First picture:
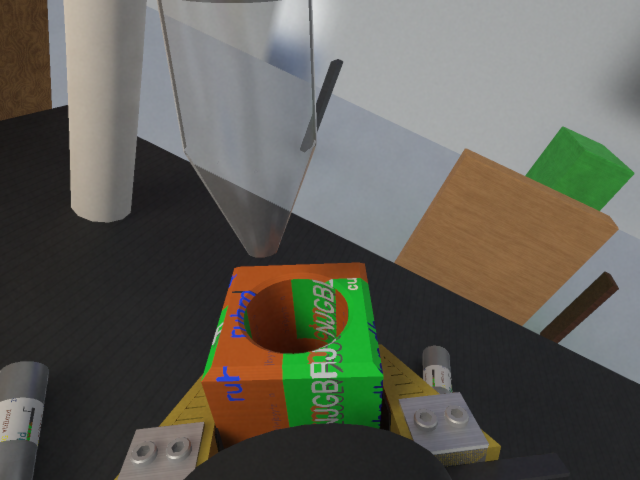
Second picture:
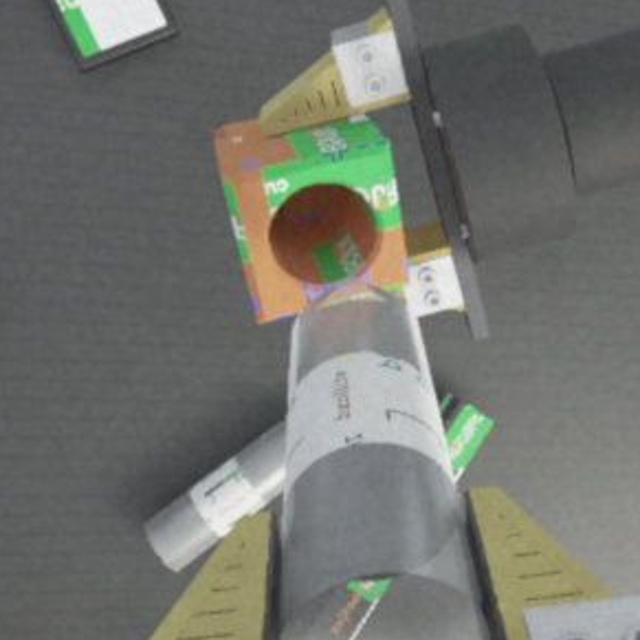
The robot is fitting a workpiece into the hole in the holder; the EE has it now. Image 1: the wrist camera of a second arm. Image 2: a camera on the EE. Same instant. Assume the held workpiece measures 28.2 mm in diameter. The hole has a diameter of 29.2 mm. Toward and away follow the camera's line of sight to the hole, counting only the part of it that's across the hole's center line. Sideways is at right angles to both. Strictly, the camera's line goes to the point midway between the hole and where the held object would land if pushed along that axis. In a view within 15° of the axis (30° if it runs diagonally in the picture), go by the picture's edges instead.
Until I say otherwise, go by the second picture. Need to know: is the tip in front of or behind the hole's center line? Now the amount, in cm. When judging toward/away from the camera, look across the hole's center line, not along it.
behind, 0.67 cm
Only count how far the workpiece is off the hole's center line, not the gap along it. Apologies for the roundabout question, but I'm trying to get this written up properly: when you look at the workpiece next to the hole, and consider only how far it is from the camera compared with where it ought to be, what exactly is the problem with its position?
It's too far from the camera
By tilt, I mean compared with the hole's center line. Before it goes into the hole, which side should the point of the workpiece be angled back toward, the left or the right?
It should be angled back toward the left.
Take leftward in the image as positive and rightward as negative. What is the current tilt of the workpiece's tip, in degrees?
-9°
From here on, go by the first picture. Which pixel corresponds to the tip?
(262, 250)
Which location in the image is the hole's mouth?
(296, 308)
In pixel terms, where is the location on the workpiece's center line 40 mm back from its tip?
(244, 71)
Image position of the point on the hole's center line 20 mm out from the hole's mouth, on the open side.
(289, 248)
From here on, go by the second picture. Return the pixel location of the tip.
(351, 289)
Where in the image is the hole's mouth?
(324, 236)
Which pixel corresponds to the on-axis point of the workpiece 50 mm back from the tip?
(362, 406)
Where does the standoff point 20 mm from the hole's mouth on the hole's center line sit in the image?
(338, 266)
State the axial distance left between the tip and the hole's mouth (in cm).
2.10 cm
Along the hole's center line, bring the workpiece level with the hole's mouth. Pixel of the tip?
(335, 256)
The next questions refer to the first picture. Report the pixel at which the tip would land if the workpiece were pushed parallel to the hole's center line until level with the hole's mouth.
(272, 314)
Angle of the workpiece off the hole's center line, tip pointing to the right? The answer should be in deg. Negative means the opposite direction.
-2
